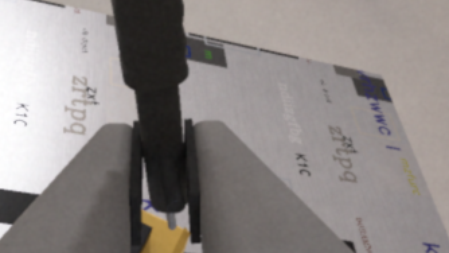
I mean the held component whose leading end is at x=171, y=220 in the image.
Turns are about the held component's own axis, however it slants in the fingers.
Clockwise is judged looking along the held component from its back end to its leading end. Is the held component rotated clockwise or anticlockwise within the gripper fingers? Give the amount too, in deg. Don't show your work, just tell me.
Anticlockwise, 8.0 degrees
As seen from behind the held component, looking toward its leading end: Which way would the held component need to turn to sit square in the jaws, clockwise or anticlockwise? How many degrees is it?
Clockwise, 8.0 degrees
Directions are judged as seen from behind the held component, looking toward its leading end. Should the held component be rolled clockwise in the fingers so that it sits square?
Yes
